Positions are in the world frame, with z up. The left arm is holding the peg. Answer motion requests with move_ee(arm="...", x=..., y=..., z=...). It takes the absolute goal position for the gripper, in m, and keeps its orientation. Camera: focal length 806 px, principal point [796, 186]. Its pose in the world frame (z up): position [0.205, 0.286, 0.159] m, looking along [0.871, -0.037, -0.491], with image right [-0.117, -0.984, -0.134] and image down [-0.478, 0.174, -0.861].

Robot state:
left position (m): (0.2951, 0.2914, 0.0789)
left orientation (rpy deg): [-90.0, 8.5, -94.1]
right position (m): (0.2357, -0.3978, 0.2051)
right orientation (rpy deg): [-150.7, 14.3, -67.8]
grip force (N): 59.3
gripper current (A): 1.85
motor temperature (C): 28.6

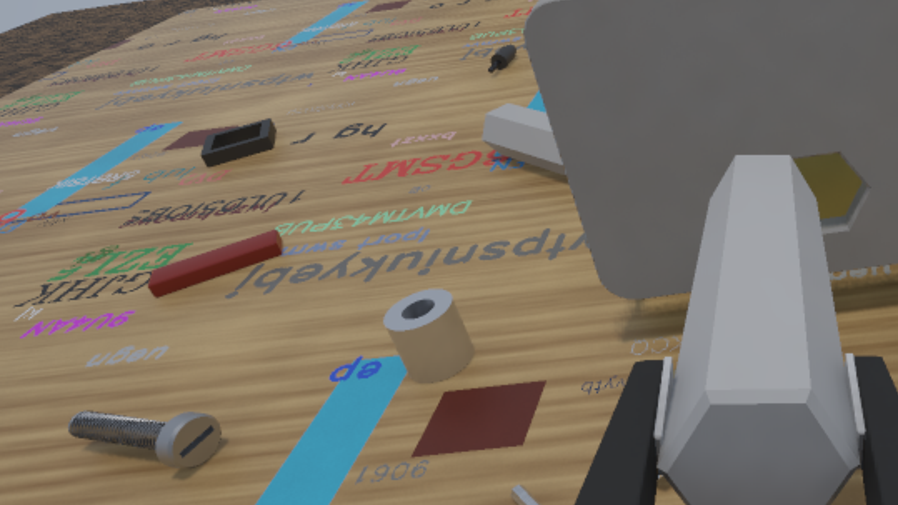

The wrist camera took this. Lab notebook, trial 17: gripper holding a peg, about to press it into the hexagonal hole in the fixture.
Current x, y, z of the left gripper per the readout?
(0.2951, 0.2914, 0.0789)
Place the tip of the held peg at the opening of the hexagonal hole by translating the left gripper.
move_ee(arm="left", x=0.3253, y=0.2761, z=0.0591)
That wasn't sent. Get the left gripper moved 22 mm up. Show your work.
Now at (0.2951, 0.2914, 0.0789)
Move by (0.0000, 0.0000, 0.0220)
x: 0.2951 + 0.0000 = 0.2951
y: 0.2914 + 0.0000 = 0.2914
z: 0.0789 + 0.0220 = 0.1009
Answer: move_ee(arm="left", x=0.2951, y=0.2914, z=0.1009)
